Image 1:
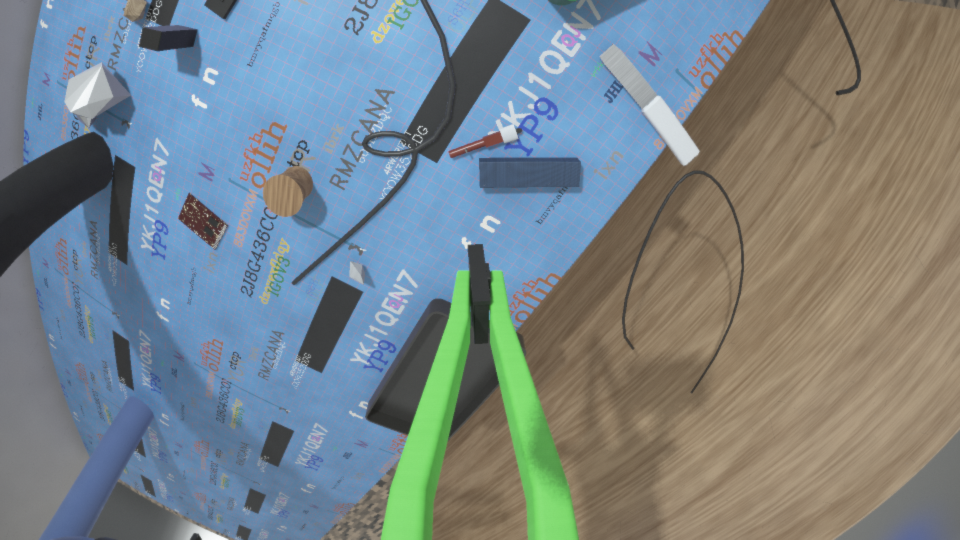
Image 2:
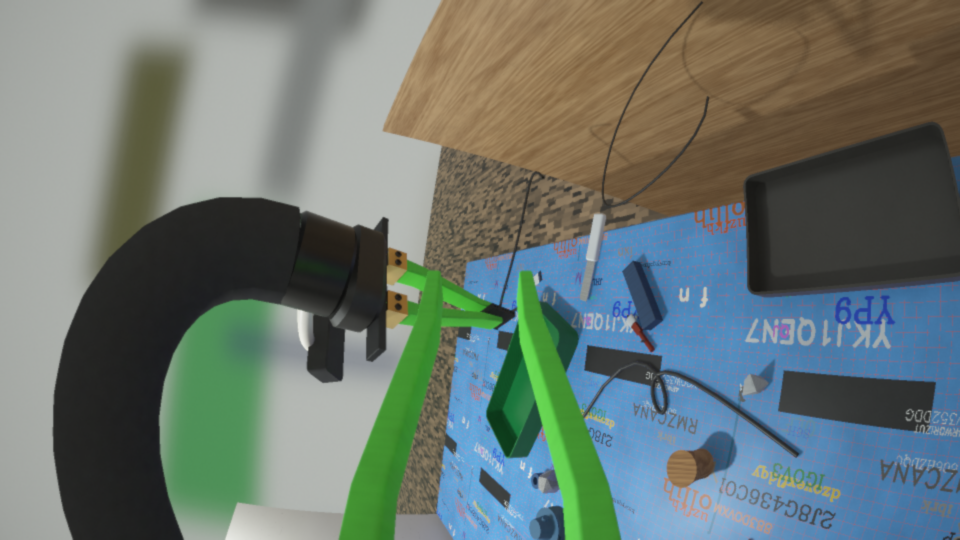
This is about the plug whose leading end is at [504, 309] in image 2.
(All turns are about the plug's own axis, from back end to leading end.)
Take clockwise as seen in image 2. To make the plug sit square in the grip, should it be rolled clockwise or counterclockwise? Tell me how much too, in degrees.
counterclockwise, 5 degrees
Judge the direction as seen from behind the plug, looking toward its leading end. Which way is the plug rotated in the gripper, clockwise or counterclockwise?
counterclockwise
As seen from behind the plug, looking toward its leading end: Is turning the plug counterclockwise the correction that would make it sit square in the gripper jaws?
no
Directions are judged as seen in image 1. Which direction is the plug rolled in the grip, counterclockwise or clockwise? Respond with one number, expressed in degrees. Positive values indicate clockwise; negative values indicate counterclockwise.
-5
